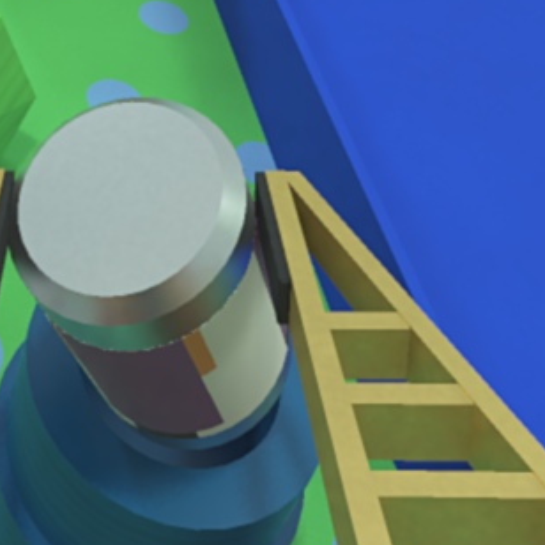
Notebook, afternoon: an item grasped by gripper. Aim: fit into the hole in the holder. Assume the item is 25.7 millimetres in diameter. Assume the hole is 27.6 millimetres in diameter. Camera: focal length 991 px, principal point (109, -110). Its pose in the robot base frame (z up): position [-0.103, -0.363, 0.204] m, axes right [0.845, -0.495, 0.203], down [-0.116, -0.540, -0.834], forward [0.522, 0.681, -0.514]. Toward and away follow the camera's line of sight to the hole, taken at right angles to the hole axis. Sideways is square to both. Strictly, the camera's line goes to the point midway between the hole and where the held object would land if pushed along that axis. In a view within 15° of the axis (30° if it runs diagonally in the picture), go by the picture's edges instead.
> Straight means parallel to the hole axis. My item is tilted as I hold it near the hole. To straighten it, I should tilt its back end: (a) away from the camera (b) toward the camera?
a
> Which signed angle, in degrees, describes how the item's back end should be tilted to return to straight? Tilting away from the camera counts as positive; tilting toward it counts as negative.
+22°
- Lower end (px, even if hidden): (194, 345)
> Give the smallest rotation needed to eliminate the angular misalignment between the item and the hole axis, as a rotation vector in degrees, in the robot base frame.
[3, 29, 0]
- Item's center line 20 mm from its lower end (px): (160, 276)
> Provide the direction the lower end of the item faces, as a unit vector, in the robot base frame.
[0.48, -0.06, -0.88]
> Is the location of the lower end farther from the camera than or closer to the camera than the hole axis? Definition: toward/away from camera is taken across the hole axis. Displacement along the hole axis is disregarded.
Closer
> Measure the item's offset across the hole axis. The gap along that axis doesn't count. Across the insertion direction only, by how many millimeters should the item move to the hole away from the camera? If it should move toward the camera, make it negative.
+0.7 mm
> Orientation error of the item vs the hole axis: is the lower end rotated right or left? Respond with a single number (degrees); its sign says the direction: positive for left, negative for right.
-19
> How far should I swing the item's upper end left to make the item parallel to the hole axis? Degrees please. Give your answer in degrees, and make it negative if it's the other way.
-19
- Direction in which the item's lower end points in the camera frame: [0.26, 0.70, 0.66]
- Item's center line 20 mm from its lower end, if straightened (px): (236, 244)
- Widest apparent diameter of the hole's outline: 217 px
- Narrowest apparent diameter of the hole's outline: 179 px
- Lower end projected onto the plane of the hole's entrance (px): (184, 370)
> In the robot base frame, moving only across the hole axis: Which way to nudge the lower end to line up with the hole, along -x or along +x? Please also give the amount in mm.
0.0 mm
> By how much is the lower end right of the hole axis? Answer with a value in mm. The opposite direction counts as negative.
1.0
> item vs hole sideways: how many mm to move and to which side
1.0 mm, left
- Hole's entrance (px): (179, 362)
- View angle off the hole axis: 36°
